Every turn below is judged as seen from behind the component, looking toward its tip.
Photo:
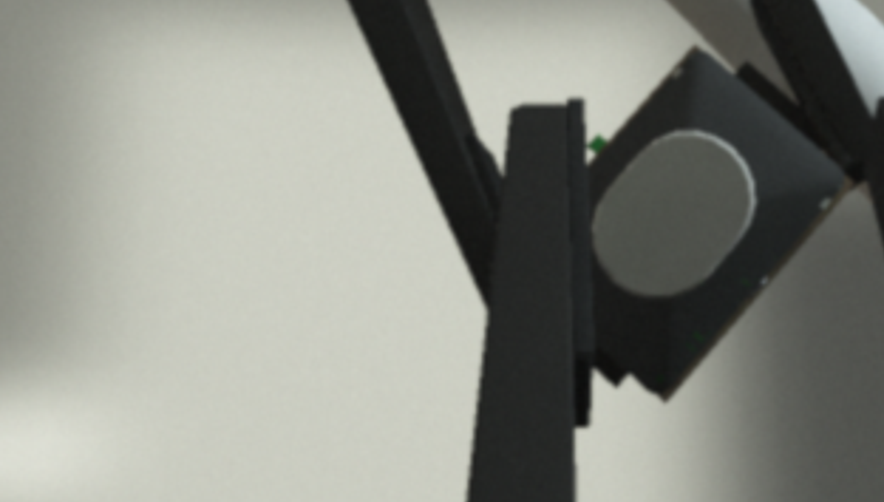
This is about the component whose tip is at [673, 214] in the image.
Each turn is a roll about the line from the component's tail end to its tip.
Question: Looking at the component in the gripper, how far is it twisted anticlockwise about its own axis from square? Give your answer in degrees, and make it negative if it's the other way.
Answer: -22

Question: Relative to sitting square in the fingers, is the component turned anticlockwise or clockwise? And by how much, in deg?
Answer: Clockwise, 22 degrees
